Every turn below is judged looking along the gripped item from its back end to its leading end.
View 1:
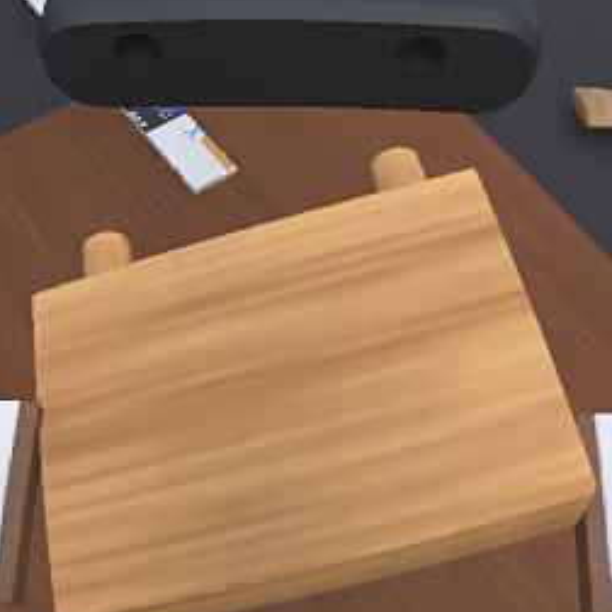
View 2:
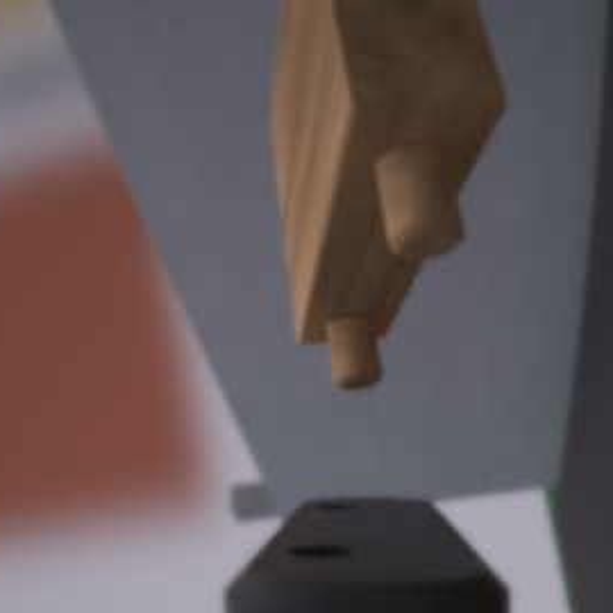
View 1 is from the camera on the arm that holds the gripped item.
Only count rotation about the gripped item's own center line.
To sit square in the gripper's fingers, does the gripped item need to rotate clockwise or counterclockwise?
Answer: clockwise
